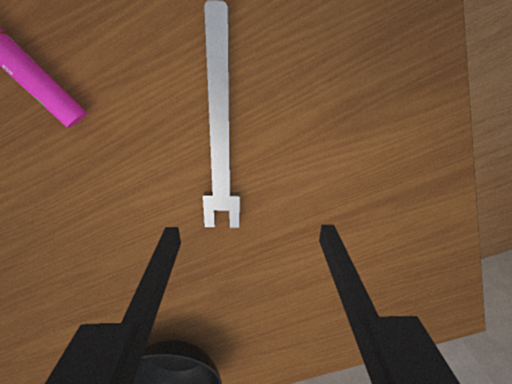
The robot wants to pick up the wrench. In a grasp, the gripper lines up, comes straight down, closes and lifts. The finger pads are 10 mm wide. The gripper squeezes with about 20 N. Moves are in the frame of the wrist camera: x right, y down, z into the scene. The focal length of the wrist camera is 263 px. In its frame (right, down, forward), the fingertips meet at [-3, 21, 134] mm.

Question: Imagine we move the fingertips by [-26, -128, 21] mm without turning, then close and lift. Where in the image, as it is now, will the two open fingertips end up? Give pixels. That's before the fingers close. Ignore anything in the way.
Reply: [146, 11] and [267, 11]

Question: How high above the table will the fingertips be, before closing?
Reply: 2 mm

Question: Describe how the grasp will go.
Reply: It's held firmly, and lifts cleanly.

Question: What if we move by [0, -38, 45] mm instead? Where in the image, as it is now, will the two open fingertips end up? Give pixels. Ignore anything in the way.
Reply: [200, 167] and [304, 165]

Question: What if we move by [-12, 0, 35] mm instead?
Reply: [177, 225] and [288, 223]
